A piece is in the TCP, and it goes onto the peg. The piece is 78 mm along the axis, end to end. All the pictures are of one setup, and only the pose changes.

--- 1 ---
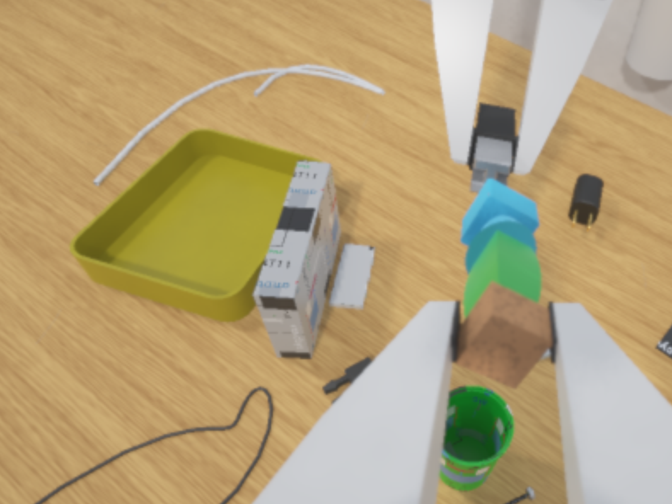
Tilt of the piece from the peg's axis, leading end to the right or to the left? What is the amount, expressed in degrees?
2° left
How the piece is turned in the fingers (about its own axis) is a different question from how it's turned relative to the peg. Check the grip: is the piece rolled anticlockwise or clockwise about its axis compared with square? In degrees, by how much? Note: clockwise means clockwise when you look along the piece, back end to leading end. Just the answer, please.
31° clockwise
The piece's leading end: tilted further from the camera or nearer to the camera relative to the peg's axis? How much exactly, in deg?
1° nearer
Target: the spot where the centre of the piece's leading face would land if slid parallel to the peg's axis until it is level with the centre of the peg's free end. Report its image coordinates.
(499, 186)

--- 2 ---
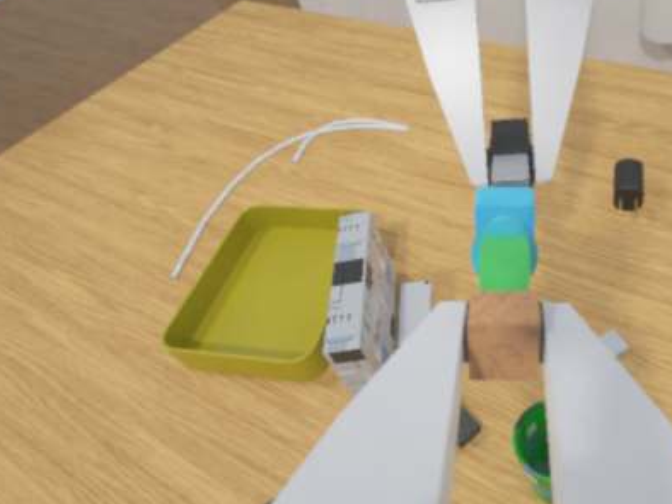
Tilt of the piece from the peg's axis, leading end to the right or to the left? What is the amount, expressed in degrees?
0°
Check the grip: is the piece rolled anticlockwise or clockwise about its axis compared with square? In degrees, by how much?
0°
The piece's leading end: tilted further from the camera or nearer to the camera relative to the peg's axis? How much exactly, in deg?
2° nearer
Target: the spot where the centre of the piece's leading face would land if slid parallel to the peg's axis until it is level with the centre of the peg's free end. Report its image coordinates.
(505, 192)

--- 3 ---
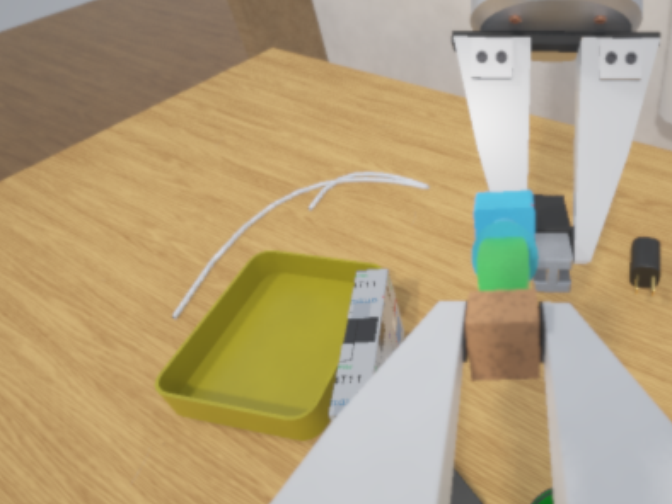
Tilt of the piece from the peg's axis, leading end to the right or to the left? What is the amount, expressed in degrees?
1° left
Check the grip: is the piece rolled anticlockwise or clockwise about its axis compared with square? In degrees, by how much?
4° anticlockwise
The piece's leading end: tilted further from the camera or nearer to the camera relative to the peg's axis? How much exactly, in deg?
6° nearer
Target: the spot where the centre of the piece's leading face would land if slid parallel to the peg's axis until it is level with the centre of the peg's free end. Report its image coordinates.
(505, 214)

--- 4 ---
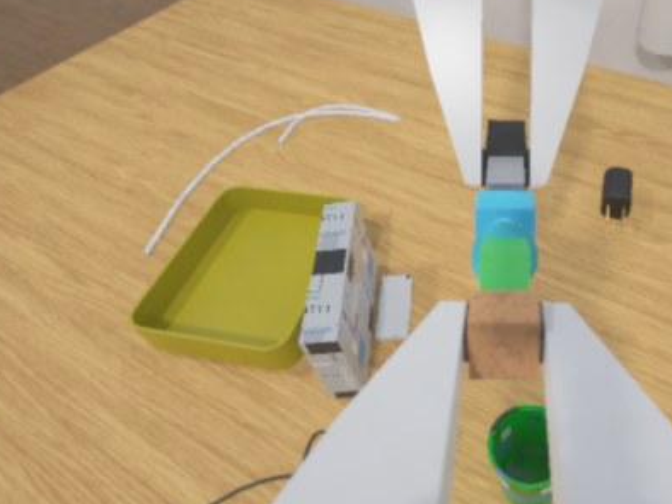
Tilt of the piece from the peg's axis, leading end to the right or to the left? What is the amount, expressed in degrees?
0°
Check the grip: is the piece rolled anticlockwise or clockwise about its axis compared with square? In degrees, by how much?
0°
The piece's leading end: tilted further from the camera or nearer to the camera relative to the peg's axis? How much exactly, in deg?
0°
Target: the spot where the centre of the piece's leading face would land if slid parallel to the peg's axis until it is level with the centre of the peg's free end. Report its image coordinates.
(505, 199)

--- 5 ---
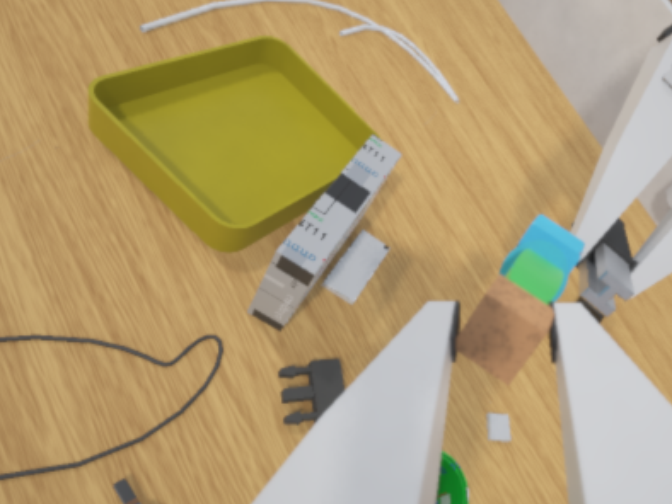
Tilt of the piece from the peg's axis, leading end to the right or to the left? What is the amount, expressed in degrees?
7° right
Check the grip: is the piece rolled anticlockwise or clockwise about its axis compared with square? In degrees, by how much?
30° clockwise
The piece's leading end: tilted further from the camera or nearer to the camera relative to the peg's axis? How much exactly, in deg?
7° further
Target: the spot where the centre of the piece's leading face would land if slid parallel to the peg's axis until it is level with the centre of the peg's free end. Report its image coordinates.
(548, 247)

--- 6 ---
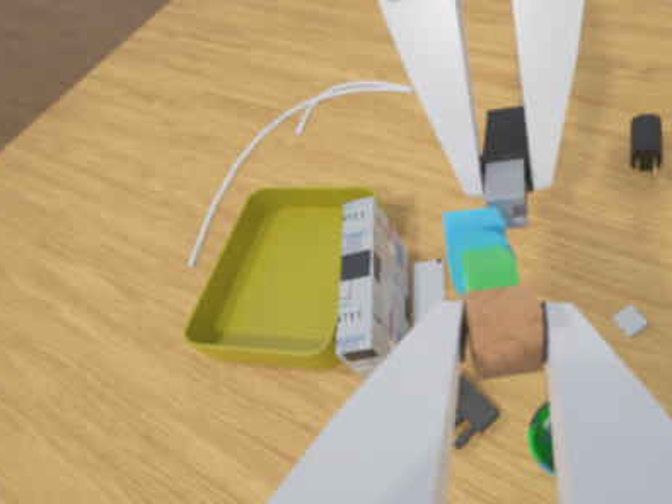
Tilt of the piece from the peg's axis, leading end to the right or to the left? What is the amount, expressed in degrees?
9° left
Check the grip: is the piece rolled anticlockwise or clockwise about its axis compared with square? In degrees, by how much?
4° anticlockwise
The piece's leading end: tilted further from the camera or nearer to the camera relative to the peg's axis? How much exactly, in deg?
15° further
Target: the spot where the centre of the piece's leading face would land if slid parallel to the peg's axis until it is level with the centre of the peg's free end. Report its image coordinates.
(473, 228)

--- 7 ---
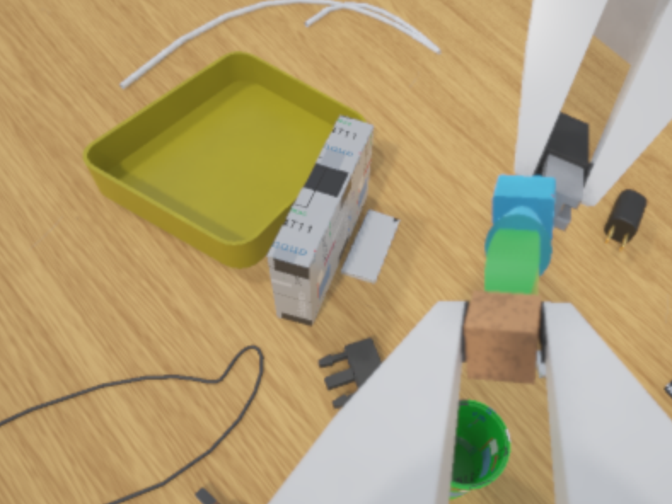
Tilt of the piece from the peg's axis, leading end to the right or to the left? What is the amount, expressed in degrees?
1° left
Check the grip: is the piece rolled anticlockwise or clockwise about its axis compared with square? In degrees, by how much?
1° anticlockwise
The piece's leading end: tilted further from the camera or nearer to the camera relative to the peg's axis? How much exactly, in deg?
3° nearer
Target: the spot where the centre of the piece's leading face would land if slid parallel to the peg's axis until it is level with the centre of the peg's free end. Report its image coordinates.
(526, 200)

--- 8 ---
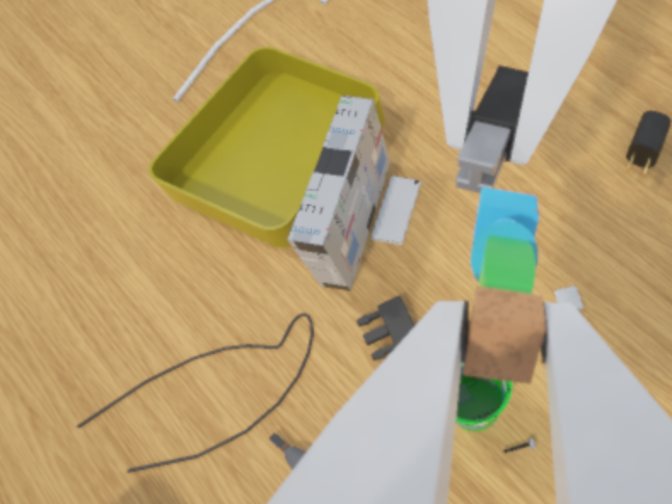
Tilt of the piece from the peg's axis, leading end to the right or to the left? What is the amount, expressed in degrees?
7° left
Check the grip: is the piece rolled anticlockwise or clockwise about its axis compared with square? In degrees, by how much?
9° clockwise
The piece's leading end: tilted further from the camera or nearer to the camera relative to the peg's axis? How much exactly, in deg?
16° further
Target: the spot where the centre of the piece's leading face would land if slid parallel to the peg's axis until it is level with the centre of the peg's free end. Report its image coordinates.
(513, 191)
